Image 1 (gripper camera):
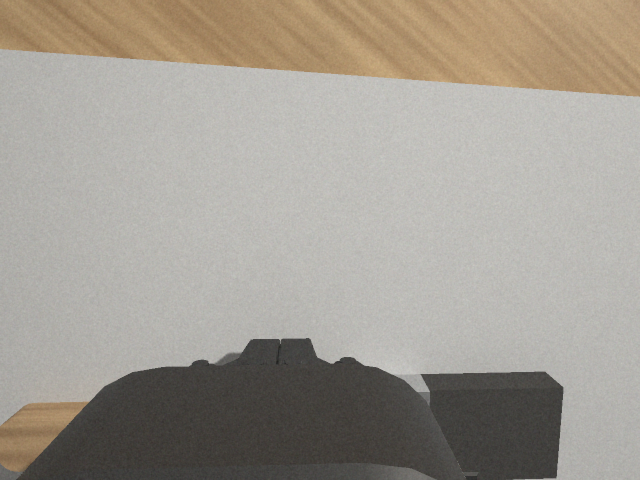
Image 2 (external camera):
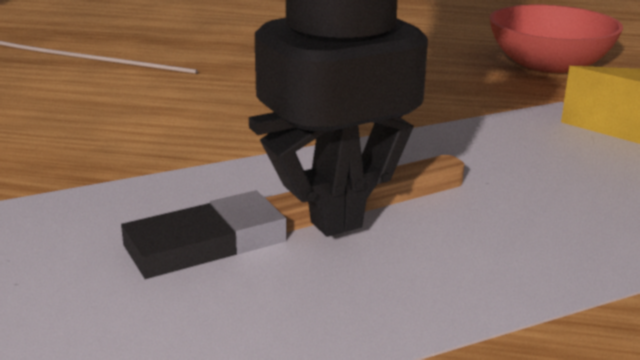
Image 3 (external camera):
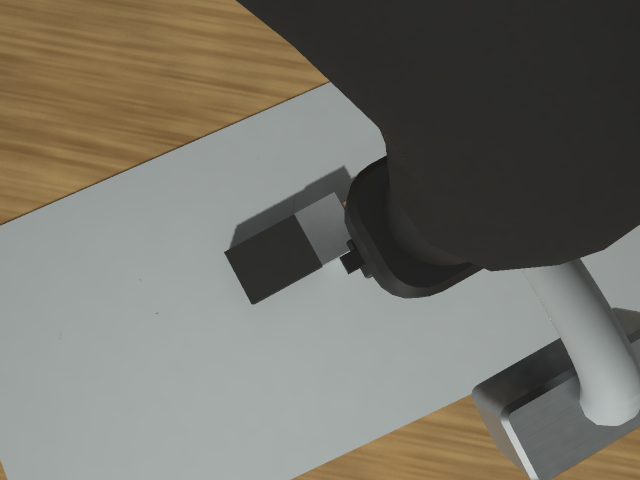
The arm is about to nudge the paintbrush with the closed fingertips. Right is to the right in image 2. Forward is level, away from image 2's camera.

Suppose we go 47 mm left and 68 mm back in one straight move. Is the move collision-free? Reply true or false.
true
